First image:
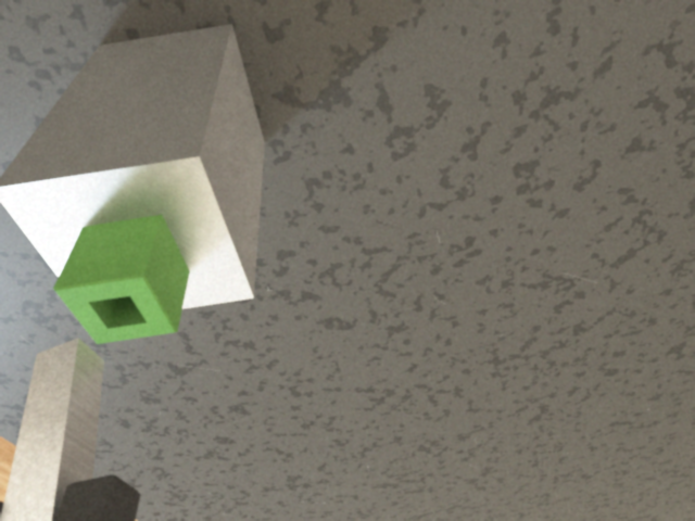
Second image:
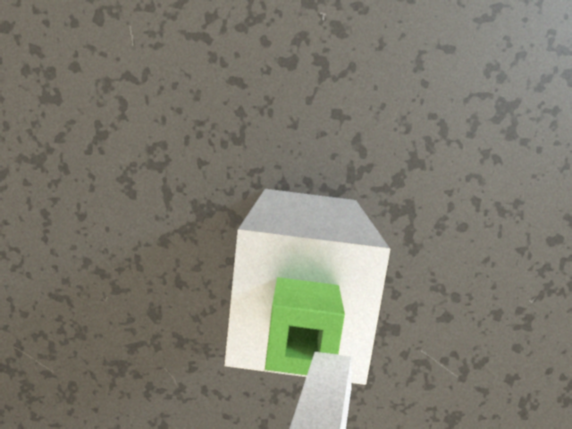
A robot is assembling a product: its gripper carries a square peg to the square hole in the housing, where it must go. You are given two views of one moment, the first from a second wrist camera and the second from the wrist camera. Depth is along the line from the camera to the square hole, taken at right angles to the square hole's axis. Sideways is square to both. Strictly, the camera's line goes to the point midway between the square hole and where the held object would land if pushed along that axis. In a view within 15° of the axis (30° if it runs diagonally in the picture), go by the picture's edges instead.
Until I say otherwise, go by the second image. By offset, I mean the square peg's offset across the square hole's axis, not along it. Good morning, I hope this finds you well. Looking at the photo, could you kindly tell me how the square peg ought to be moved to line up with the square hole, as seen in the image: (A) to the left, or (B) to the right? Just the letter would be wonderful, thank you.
A
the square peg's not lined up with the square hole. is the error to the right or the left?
to the right
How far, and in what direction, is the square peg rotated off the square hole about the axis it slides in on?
7.0 degrees counterclockwise
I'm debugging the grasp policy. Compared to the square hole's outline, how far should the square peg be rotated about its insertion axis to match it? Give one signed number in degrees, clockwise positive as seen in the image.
7.0°
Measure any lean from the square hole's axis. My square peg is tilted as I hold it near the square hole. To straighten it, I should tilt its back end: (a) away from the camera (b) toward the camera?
a
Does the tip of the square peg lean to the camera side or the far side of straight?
It leans to the far side, by 2.5°.
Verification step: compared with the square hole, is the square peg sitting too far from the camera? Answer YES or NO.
YES
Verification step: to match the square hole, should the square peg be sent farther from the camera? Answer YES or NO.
NO
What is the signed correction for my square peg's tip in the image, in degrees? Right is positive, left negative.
-10.5°
